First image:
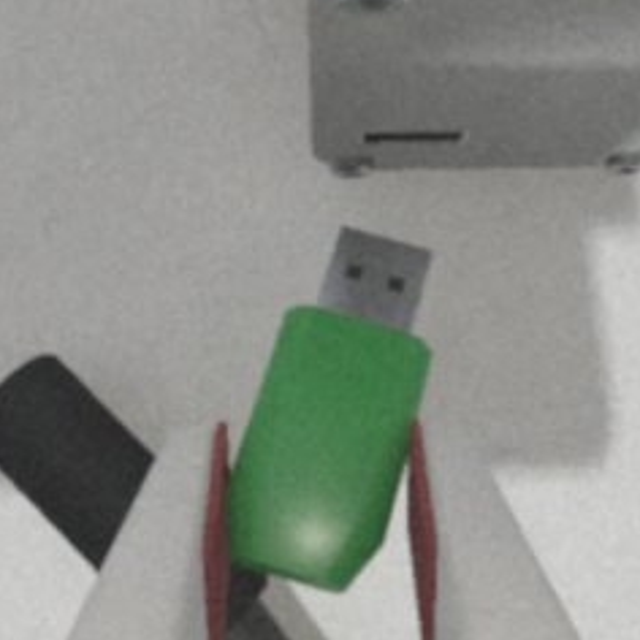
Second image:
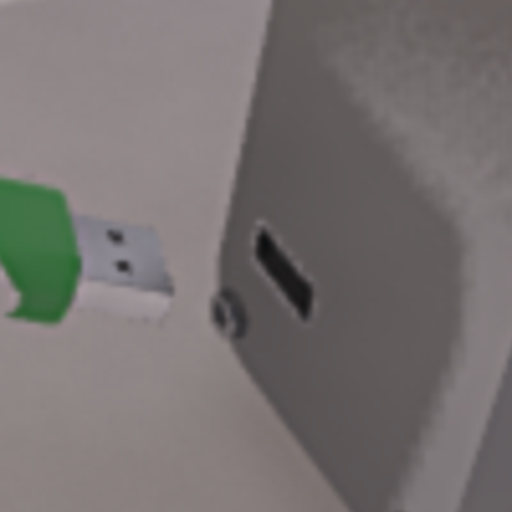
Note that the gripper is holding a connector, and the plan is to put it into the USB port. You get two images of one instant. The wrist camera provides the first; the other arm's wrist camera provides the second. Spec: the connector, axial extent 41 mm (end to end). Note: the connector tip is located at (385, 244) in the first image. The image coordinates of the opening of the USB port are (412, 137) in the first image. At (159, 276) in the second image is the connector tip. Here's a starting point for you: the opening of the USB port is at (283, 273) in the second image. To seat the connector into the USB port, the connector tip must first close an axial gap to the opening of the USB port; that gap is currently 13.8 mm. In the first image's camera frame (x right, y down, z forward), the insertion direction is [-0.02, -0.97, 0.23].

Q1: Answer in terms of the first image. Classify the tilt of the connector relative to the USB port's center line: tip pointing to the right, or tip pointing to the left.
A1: right
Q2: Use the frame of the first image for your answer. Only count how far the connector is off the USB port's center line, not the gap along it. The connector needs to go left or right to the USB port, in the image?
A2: Right
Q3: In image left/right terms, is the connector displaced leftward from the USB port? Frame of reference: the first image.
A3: Yes
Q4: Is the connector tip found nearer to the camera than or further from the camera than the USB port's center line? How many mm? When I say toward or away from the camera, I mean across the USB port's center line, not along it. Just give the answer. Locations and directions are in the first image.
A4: nearer, 0.3 mm
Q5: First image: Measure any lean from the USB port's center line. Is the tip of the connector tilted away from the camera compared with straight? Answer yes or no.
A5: yes
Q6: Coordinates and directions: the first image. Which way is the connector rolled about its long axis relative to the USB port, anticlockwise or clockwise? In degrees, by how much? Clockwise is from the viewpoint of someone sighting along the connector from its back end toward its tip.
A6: 0°
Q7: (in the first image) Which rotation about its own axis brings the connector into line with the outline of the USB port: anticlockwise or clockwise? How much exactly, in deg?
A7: 0°
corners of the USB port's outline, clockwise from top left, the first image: (364, 132), (464, 130), (459, 141), (362, 142)
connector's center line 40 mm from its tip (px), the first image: (289, 567)
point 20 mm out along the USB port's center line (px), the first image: (418, 293)
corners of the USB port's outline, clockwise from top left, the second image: (260, 222), (316, 291), (307, 325), (252, 256)
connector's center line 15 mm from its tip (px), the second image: (34, 252)
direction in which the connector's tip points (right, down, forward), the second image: [0.96, 0.18, 0.22]
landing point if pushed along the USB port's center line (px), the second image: (267, 252)
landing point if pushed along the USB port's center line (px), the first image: (382, 137)
